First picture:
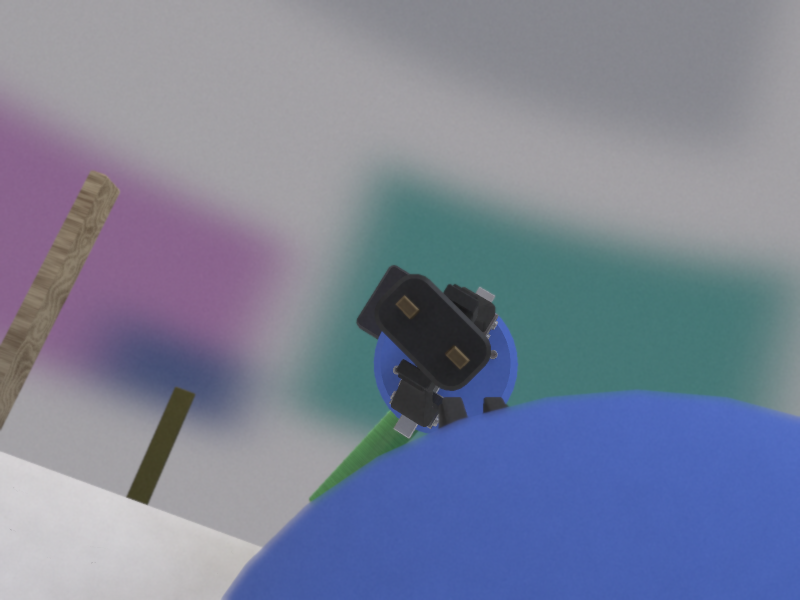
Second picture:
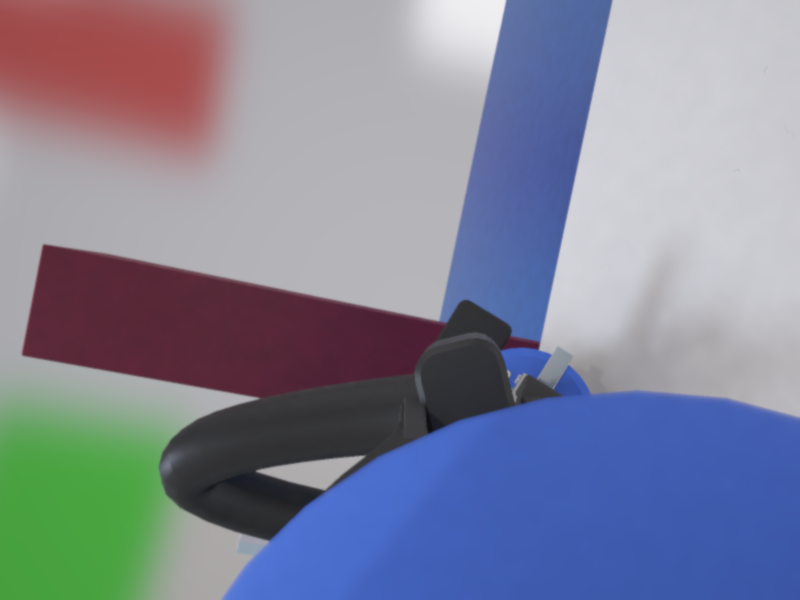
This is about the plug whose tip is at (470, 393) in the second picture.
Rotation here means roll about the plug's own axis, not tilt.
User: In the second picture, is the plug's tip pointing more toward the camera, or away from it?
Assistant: away
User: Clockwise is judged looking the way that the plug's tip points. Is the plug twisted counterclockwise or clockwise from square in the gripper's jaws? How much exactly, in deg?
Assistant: 14 deg counterclockwise
